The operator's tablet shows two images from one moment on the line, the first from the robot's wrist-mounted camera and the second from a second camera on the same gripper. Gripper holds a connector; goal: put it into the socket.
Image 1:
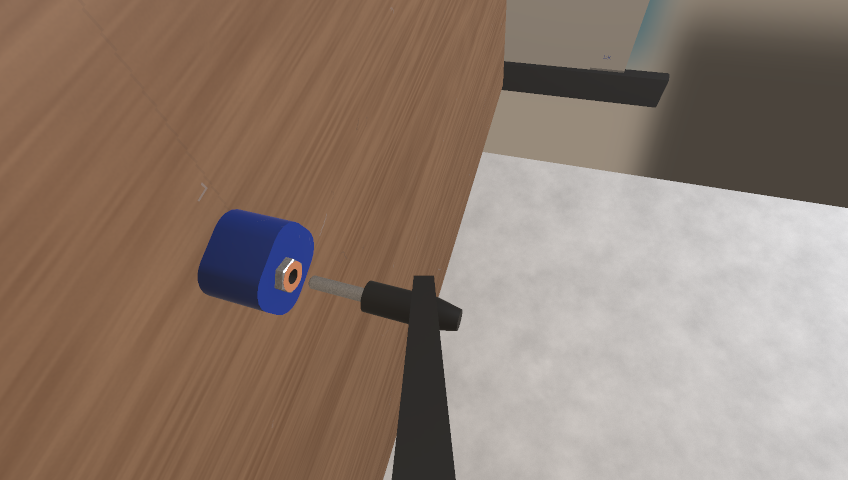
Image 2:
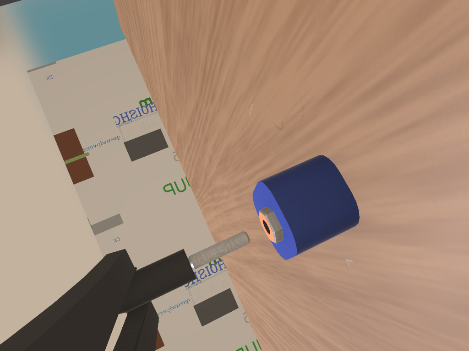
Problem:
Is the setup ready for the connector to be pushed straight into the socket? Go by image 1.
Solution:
Yes. It's lined up and straight, so guide it straight in.
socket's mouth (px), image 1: [293, 276]
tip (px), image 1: [311, 281]
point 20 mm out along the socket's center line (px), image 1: [354, 292]
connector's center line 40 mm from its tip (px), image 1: [442, 315]
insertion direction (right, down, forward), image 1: [-0.95, -0.20, 0.25]
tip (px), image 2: [247, 236]
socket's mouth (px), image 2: [266, 227]
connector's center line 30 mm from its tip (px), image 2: [149, 282]
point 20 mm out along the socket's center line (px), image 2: [203, 256]
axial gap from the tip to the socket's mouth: 6 mm
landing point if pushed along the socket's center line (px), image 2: [267, 227]
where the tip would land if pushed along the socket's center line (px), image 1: [292, 276]
